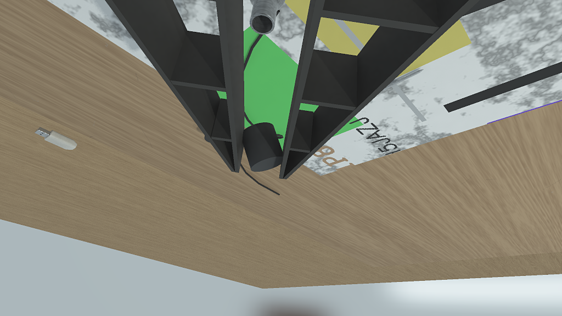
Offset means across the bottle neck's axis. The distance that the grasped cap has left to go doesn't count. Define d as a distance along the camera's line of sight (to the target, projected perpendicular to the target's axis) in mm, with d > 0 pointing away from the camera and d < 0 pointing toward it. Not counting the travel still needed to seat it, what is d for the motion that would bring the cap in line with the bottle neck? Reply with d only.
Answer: -18
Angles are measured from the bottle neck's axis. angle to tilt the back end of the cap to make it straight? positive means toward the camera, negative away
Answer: +7°
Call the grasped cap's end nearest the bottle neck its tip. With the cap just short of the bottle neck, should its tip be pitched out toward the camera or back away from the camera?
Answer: Back away from the camera
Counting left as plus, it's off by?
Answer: -5 mm
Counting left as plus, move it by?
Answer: 5 mm
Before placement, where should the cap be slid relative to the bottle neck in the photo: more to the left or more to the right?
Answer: It should be slid more to the left.
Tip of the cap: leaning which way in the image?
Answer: Left
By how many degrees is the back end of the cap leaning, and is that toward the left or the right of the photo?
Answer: 24°, toward the right.
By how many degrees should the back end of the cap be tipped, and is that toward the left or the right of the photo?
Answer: 24°, toward the left.
